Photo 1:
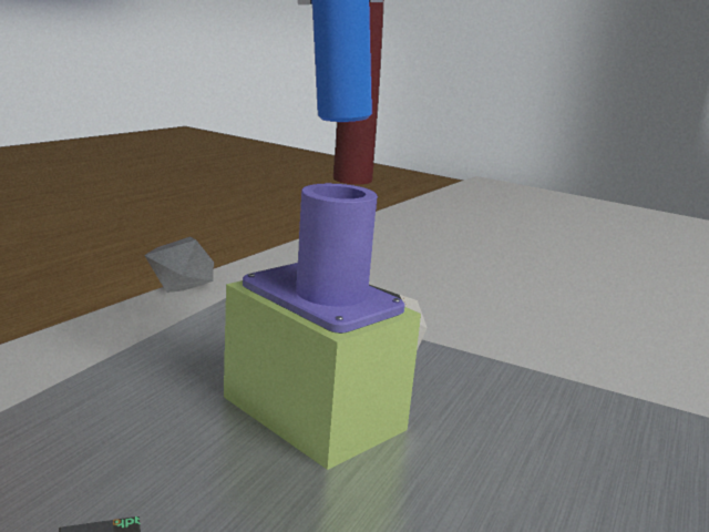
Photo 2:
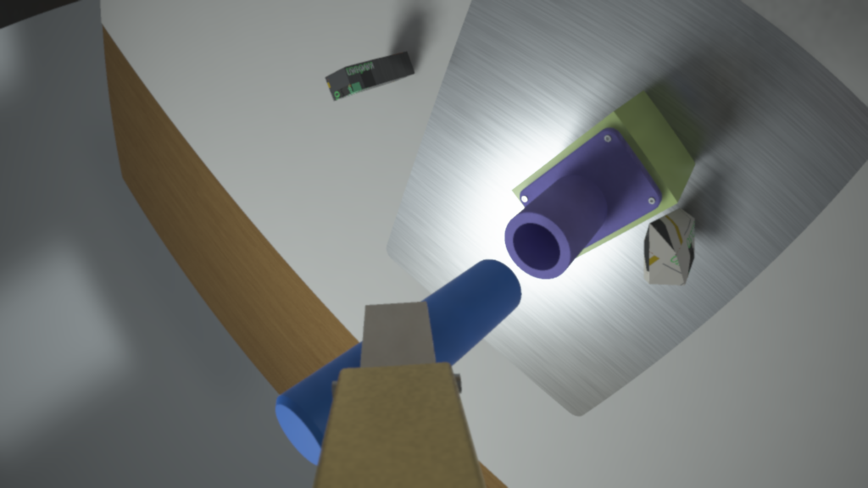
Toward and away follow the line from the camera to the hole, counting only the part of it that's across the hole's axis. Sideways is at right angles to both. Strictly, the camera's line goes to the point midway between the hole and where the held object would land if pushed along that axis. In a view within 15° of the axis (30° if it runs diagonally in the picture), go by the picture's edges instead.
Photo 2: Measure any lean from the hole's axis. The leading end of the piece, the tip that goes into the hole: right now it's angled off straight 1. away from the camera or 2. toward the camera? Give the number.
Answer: 1
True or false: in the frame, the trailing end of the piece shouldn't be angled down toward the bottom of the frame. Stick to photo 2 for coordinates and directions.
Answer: False
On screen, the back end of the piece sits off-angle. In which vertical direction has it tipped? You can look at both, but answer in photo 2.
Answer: Up
